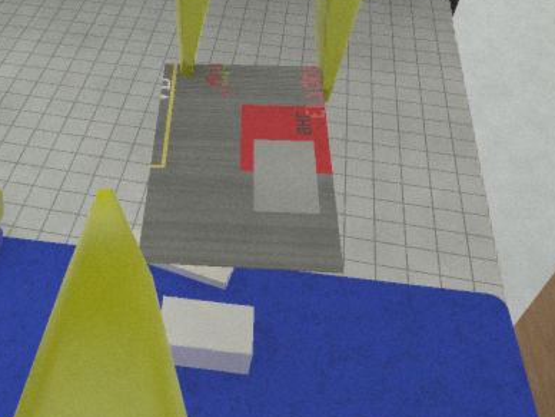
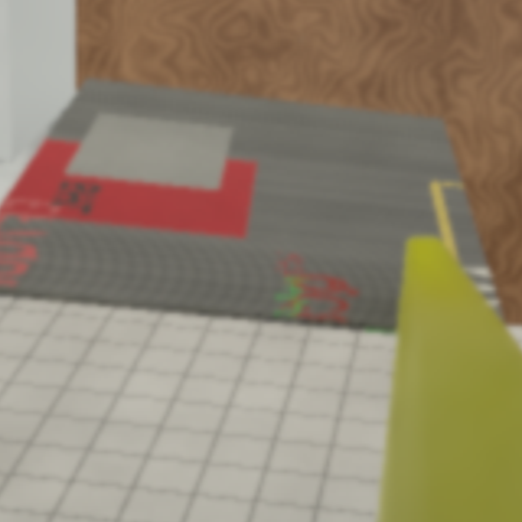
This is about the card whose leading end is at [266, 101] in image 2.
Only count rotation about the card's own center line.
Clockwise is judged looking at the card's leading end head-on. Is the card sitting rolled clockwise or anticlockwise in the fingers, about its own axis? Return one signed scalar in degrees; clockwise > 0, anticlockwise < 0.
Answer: -7.5
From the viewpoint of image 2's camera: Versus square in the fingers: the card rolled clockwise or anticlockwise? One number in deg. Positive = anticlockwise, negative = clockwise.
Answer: -7.5
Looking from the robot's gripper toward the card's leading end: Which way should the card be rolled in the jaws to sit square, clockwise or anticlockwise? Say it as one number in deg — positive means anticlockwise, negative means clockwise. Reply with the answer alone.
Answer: 7.5
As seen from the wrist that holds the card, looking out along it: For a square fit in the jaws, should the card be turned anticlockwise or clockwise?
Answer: Anticlockwise
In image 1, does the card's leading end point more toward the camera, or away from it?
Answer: Toward
